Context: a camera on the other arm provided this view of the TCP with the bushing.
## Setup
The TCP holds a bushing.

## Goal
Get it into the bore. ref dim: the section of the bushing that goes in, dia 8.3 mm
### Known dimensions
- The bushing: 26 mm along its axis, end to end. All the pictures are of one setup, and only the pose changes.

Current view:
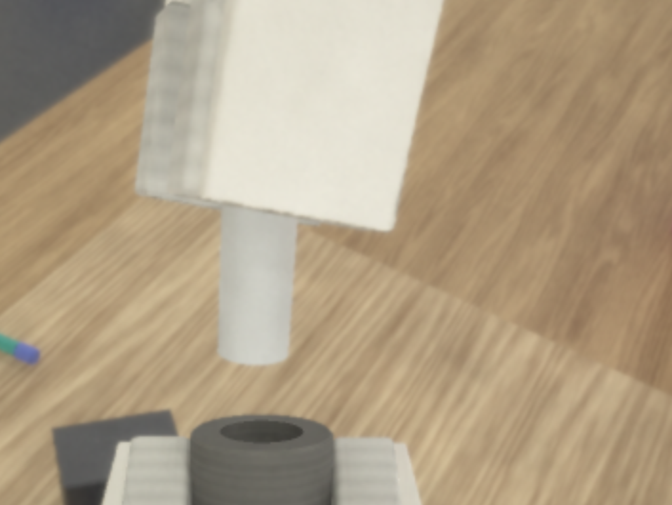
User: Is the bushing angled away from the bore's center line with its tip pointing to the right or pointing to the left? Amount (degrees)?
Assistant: Left, 3°
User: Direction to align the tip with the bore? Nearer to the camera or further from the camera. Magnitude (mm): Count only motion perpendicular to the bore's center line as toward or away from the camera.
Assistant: Further, 5 mm
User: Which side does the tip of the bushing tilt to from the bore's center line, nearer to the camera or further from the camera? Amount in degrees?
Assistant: Further, 10°
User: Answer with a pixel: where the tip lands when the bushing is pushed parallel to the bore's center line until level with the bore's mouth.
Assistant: (252, 441)
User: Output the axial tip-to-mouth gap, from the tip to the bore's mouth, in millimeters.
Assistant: 11 mm

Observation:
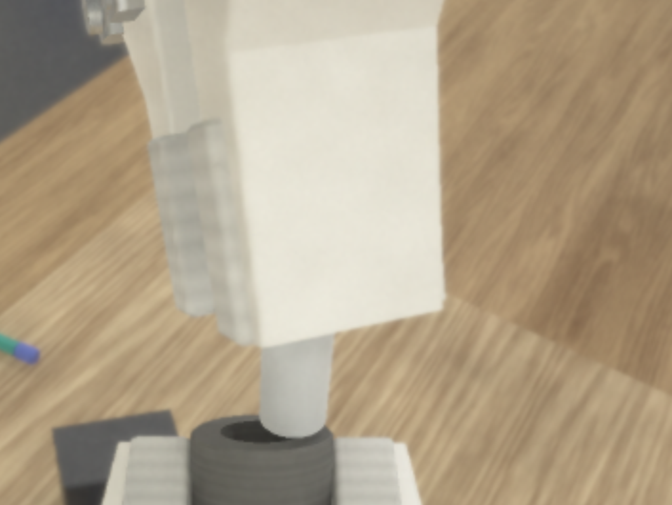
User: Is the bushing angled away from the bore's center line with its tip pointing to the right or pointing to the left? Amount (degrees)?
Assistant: Left, 2°
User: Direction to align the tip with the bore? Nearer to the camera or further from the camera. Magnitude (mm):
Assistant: Further, 1 mm
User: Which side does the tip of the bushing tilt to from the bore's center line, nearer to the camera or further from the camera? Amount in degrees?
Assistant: Further, 24°
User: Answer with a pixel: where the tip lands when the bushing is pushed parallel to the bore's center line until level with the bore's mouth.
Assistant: (292, 433)
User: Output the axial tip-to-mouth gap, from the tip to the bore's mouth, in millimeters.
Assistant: 2 mm

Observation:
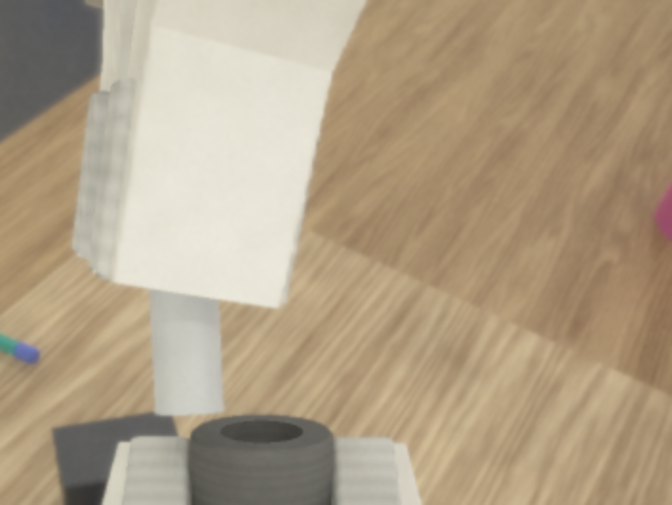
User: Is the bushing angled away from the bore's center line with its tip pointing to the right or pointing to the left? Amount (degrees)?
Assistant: Right, 2°
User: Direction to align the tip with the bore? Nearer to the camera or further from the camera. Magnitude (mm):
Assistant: Further, 2 mm
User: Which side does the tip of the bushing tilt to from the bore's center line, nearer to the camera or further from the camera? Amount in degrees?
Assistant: Nearer, 10°
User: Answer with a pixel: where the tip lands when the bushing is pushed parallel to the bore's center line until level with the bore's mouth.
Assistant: (190, 436)
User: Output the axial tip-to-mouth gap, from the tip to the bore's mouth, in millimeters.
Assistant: 3 mm

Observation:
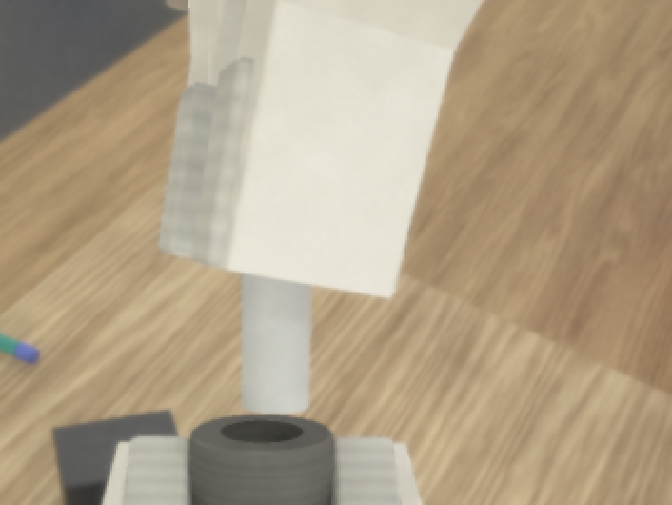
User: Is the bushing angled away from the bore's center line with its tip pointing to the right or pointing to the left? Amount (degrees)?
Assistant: 0°
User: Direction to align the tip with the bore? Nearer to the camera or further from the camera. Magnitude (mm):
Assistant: Further, 2 mm
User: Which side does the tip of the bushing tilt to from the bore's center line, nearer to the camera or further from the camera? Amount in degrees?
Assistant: 0°
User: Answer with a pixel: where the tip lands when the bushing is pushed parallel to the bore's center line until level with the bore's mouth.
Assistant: (275, 434)
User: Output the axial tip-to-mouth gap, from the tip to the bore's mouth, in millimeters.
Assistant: 4 mm

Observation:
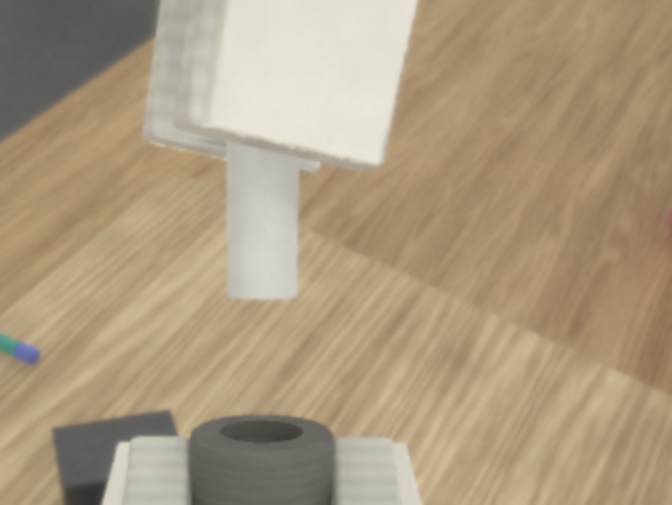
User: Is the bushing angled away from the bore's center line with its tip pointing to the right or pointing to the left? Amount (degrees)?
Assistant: 0°
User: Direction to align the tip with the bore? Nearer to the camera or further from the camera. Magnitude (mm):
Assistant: 0 mm
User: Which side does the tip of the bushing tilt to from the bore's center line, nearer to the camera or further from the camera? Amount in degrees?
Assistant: 0°
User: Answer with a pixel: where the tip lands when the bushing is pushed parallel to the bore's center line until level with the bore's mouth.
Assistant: (261, 431)
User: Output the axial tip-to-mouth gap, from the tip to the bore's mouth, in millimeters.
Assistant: 17 mm
